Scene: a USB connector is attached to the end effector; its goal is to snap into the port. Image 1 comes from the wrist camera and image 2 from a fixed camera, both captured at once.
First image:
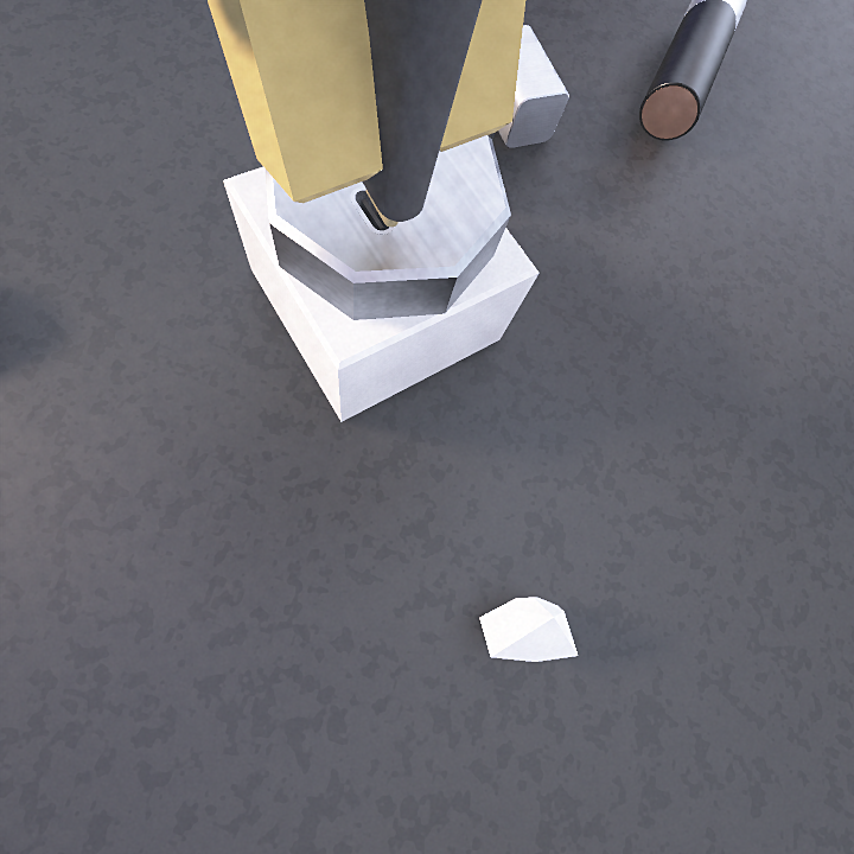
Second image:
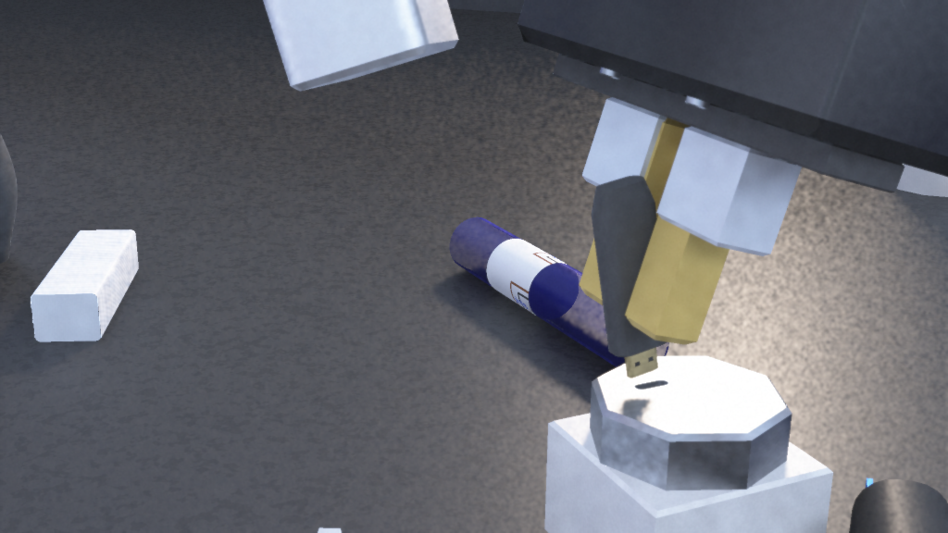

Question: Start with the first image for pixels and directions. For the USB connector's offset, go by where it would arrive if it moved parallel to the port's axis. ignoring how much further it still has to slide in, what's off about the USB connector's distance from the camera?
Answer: it's too close

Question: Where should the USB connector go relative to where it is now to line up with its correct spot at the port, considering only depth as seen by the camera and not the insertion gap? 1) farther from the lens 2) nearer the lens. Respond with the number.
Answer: 1

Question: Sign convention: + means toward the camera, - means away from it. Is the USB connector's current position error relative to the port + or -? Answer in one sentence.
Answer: The error is +.

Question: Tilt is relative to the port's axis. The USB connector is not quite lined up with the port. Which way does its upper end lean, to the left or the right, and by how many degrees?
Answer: To the right, 2.1°

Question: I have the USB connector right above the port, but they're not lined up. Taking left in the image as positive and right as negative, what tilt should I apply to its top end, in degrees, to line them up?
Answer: 2.1°

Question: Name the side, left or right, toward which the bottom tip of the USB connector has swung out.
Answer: left

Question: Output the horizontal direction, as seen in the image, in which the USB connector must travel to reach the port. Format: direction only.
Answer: left

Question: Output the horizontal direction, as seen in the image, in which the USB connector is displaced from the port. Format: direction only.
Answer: right

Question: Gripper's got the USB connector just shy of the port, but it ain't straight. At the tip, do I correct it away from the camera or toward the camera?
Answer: Toward

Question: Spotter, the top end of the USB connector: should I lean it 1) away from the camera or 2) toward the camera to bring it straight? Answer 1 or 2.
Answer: 1
